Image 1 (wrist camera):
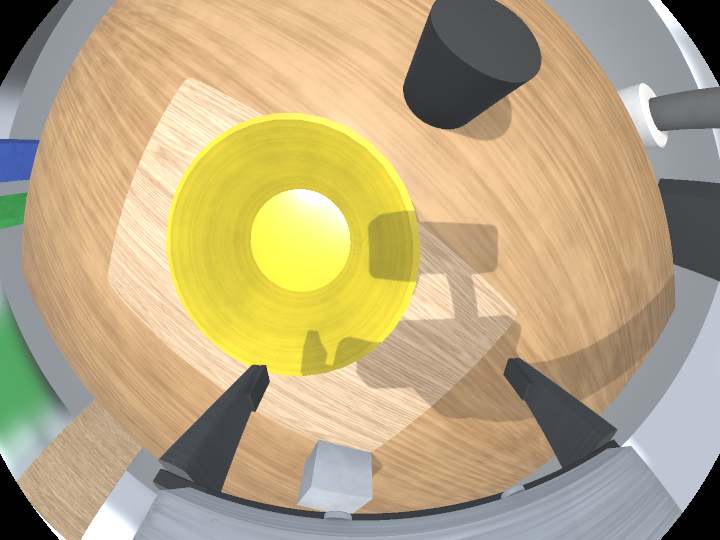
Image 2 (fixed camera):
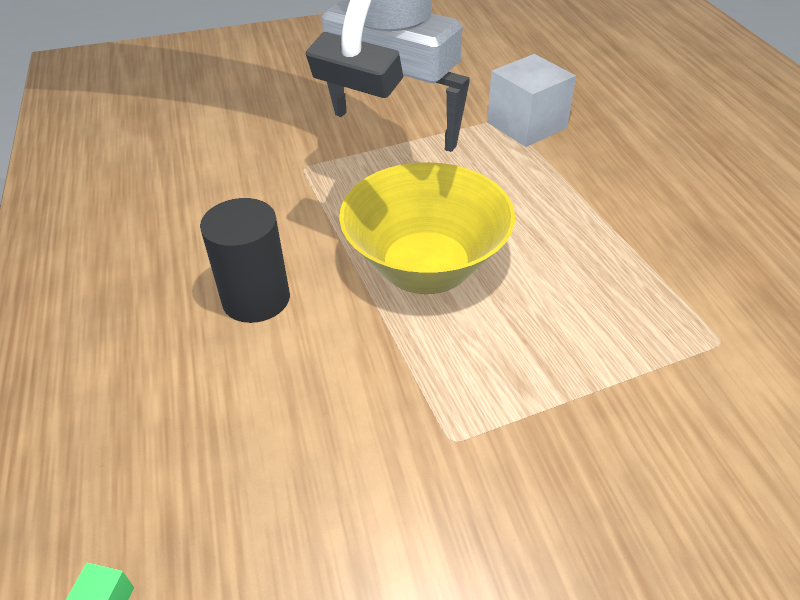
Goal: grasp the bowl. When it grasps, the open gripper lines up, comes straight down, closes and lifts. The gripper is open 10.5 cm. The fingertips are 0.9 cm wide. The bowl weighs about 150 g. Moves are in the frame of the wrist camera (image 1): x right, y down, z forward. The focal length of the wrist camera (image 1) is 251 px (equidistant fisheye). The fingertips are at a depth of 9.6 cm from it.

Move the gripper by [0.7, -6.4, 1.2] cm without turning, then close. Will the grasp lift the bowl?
No.

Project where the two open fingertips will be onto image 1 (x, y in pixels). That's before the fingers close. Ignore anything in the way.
[288, 226] and [509, 229]

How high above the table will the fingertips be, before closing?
6.7 cm
